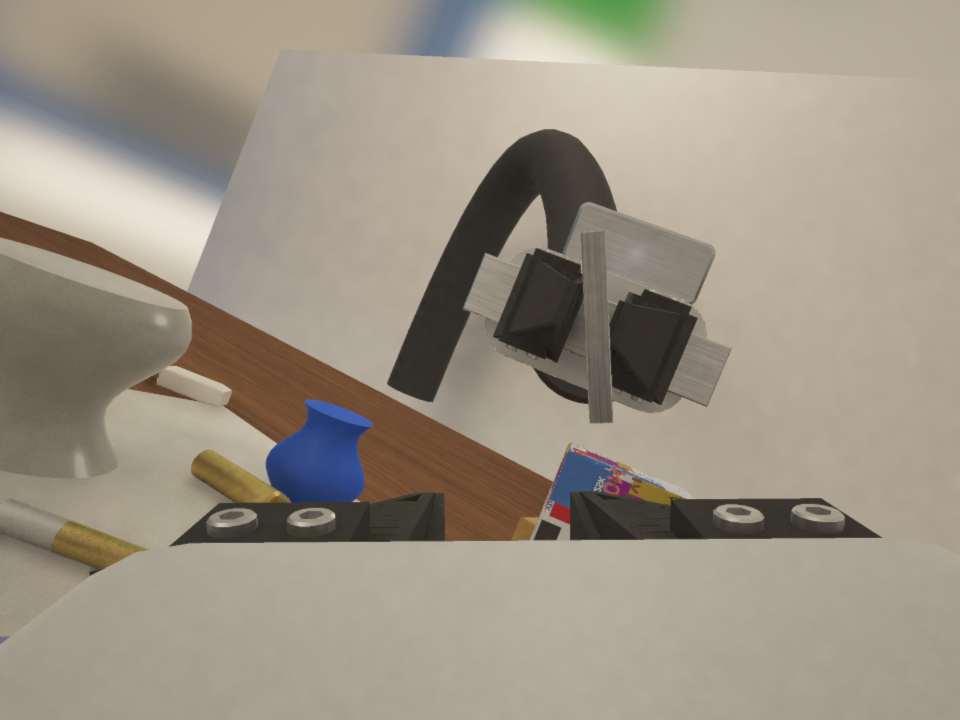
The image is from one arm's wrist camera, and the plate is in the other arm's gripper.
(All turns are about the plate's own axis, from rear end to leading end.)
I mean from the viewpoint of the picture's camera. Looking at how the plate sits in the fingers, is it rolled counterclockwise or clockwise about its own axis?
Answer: counterclockwise
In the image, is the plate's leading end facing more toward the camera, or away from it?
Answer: toward
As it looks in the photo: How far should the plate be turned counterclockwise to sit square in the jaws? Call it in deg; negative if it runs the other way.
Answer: -25
